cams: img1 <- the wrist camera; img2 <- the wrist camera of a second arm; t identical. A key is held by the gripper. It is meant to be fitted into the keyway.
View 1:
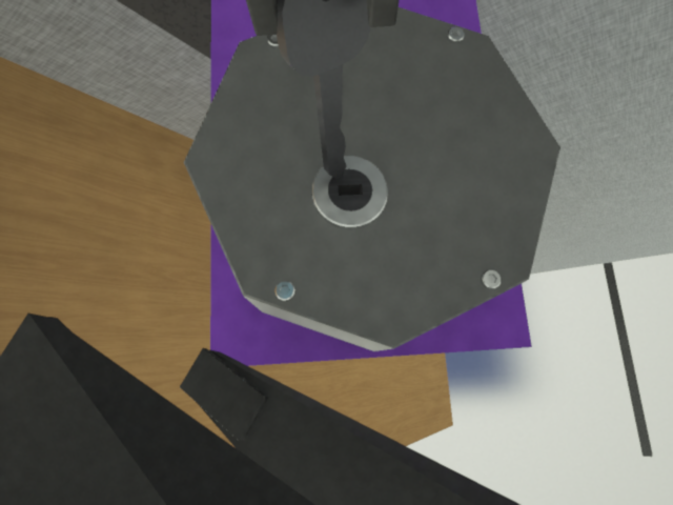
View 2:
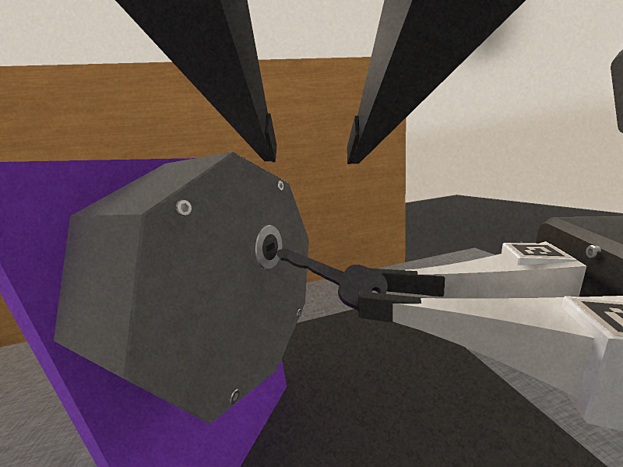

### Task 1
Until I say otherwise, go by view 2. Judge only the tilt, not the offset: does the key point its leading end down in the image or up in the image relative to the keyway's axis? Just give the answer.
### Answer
up
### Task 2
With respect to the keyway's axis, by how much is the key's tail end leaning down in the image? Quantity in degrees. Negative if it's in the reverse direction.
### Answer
18
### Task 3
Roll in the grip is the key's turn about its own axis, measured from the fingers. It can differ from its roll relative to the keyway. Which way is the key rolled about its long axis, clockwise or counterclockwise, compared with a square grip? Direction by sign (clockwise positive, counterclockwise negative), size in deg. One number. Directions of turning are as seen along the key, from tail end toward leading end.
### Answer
-30
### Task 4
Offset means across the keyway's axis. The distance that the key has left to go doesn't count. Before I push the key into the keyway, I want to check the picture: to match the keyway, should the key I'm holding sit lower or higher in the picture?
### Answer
higher
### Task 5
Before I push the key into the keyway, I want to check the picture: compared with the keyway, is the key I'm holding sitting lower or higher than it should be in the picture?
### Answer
lower
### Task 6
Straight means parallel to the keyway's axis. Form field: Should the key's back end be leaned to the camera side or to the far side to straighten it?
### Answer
The back end should be leaned 13° to the camera side.
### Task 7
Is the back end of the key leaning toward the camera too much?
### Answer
No
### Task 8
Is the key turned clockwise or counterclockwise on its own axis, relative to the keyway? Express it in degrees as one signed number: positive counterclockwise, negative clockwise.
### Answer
30
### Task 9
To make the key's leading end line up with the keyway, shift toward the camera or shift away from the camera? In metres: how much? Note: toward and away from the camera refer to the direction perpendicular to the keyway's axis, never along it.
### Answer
toward, 0.0048 m
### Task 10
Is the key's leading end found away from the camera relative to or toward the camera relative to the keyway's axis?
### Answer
away
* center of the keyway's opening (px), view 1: [350, 189]
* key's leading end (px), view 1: [337, 174]
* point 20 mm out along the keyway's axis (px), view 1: [356, 158]
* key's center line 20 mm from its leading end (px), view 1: [332, 115]
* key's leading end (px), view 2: [277, 252]
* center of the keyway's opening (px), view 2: [270, 247]
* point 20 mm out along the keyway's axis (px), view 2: [308, 249]
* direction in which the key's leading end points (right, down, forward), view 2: [-0.91, -0.34, 0.24]
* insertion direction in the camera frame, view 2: [-0.90, -0.02, 0.43]
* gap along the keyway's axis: 0.0012 m
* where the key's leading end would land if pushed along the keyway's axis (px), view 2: [275, 252]
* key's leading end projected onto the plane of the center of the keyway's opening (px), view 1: [336, 176]
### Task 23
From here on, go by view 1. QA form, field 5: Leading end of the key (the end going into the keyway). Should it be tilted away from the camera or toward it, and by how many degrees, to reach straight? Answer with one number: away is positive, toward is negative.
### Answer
20°
